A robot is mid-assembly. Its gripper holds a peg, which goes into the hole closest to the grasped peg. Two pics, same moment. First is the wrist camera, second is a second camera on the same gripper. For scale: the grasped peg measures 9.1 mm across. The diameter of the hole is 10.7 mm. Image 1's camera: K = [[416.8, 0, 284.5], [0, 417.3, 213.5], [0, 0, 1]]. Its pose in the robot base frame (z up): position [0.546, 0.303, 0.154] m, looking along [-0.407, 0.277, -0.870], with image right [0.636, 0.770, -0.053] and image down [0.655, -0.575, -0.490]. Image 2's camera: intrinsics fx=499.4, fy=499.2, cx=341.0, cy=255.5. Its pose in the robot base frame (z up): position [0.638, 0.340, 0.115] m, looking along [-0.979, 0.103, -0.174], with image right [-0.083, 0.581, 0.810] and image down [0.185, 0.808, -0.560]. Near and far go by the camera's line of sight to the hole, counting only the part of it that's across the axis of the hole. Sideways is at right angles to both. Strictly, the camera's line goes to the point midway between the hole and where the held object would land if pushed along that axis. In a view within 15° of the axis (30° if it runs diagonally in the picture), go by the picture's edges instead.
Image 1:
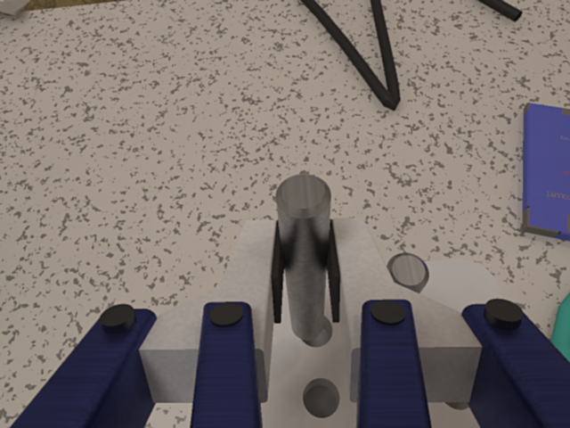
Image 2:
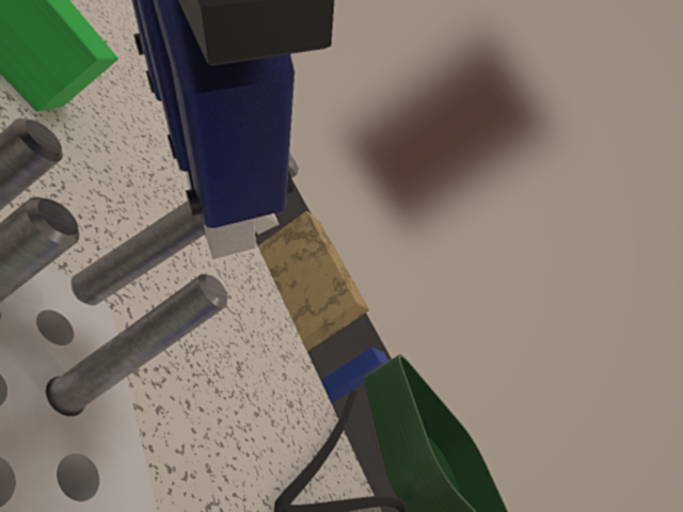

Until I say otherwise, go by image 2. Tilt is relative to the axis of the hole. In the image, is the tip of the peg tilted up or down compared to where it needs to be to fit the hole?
up

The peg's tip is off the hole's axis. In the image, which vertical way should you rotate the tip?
Down

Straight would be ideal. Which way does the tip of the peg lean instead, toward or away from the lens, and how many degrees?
Toward the lens, 4°

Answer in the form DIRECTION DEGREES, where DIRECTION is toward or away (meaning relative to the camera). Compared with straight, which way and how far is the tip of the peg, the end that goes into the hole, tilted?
toward 4
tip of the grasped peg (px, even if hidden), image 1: (307, 325)
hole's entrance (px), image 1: (315, 329)
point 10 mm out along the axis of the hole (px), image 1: (315, 321)
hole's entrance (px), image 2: (55, 327)
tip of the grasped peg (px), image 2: (82, 292)
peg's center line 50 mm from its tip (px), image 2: (247, 184)
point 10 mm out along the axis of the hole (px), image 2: (84, 306)
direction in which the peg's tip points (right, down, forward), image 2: [-0.84, 0.53, 0.10]
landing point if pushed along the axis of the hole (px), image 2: (48, 317)
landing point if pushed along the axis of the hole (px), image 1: (307, 335)

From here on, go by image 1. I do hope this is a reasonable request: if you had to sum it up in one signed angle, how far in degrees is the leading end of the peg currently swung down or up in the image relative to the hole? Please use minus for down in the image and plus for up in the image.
-5°

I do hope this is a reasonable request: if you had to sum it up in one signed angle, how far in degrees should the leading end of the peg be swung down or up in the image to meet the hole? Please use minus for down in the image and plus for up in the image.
+5°

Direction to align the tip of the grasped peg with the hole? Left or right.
right
